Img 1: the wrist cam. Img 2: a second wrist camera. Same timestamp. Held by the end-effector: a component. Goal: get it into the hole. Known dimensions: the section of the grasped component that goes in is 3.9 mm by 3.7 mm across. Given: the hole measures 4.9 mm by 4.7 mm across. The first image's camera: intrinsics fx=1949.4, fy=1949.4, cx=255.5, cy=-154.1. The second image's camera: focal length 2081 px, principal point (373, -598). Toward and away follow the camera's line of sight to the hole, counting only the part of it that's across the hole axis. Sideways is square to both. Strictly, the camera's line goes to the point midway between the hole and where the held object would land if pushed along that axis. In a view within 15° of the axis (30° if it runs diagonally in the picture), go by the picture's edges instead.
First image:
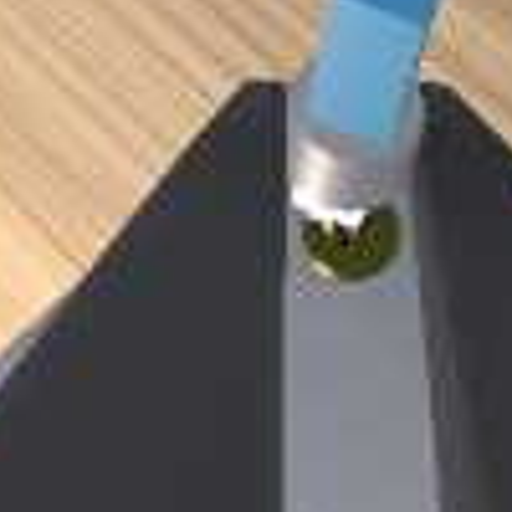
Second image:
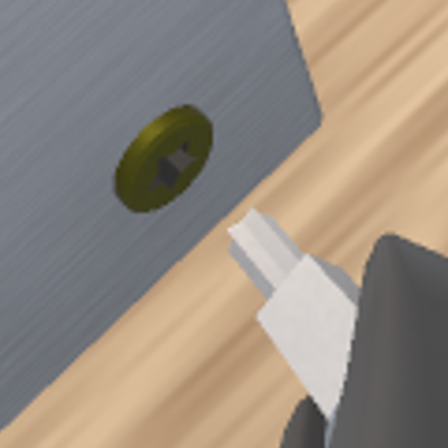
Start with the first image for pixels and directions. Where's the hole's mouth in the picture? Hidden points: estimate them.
(351, 227)
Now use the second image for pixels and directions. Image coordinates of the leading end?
(245, 228)
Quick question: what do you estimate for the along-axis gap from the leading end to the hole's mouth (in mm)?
9.6 mm
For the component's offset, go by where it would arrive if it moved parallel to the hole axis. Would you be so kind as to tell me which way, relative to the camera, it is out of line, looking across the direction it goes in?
Toward the camera
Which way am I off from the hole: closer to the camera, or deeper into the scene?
Closer to the camera.
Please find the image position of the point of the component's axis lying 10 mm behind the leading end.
(328, 327)
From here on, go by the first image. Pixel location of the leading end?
(330, 212)
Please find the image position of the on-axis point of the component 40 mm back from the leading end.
(375, 37)
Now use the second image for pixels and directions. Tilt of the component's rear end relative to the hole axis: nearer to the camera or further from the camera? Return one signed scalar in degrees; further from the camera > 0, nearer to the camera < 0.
-4
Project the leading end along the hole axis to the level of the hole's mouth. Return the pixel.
(163, 144)
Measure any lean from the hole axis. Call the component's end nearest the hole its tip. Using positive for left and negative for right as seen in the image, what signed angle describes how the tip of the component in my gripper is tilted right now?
-4°
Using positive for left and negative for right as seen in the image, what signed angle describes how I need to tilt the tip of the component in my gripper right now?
4°
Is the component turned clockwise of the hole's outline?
No.
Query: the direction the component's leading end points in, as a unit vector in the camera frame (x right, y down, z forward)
[-0.61, -0.42, 0.67]
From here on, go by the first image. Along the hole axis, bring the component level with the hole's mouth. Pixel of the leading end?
(324, 254)
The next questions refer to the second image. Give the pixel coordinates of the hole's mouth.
(172, 167)
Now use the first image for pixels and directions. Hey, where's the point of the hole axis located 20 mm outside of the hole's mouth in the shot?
(366, 134)
